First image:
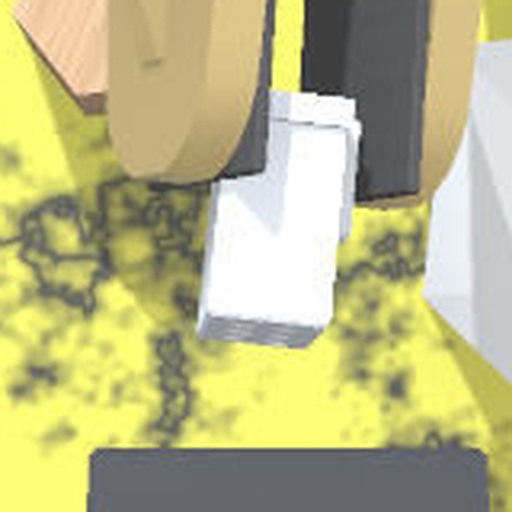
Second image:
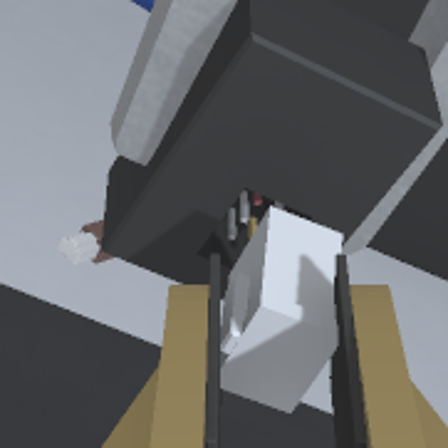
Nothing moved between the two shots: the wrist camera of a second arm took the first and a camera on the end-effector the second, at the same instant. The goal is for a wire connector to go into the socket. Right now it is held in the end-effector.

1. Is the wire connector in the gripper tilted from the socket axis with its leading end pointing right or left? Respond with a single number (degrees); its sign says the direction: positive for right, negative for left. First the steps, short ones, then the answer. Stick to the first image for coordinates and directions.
Leading end at (260, 333)
10 mm back along its center line: (273, 199)
If it were straight, that would be at (260, 197)
The difference has a component of 12.5 px right
At about 13.72 px/mm, that's 12.5 / 13.72 = 0.9 mm
Its tail end leans asin(0.9 / 10) = 5° that way, so its leading end points left
So: -5
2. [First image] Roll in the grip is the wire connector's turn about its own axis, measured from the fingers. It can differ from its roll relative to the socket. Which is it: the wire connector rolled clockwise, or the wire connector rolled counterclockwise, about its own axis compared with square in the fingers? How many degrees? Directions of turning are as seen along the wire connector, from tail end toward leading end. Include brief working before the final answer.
Across its leading end, its midline runs from (201, 327) to (318, 340)
Square in the fingers, that would run from (208, 324) to (310, 342)
So it's rolled about 23° clockwise
So: clockwise, 23 degrees
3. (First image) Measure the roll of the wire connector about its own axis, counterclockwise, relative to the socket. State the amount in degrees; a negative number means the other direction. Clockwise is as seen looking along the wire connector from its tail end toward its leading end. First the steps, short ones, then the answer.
Across its leading end, its midline runs from (201, 327) to (318, 340)
Matched to the socket, that would run from (201, 328) to (319, 338)
So it's rolled about 7° counterclockwise
So: +7
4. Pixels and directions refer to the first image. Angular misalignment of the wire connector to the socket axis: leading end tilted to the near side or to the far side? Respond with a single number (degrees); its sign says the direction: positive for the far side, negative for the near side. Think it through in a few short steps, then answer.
Leading end at (260, 333)
10 mm back along its center line: (273, 199)
If it were straight, that would be at (260, 197)
The difference has a component of 1.2 px to the far side
At about 2.57 px/mm, that's 1.2 / 2.57 = 0.5 mm
Its tail end leans asin(0.5 / 10) = 3° that way, so its leading end points to the near side
So: -3
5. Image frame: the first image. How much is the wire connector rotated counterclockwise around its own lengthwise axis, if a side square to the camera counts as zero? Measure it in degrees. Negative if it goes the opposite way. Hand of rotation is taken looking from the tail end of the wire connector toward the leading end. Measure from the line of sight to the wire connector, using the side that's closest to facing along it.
+5
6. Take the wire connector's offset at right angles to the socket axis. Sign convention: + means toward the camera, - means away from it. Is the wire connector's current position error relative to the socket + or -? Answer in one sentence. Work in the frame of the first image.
The error is +.
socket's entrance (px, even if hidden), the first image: (260, 464)
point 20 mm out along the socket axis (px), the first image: (260, 200)
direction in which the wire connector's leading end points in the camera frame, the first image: [-0.09, 0.97, -0.20]
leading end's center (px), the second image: (285, 252)
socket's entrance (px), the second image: (254, 236)
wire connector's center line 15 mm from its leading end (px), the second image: (276, 351)
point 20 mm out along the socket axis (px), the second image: (259, 361)
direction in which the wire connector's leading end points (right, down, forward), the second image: [0.08, -0.60, 0.80]
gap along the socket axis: 9.1 mm
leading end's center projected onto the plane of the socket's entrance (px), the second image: (281, 199)
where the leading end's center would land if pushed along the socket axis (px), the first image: (259, 460)
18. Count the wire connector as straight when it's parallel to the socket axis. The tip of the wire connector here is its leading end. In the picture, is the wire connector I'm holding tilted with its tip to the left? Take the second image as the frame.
No
